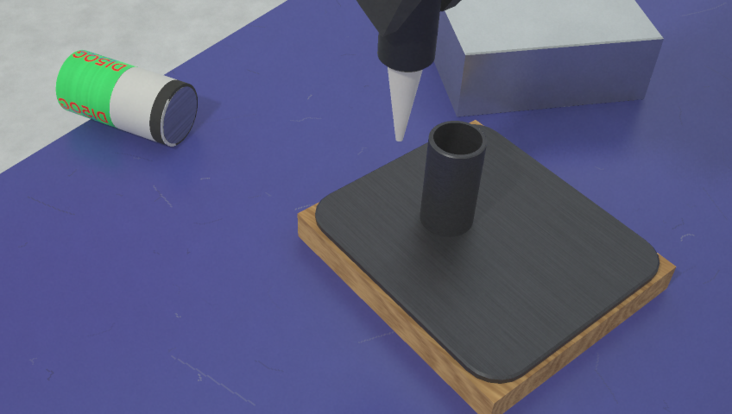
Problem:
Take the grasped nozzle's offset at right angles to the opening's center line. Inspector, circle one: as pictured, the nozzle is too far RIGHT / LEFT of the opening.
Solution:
Left
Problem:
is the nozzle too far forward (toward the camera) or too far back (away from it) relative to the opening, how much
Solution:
too far forward, 14 mm
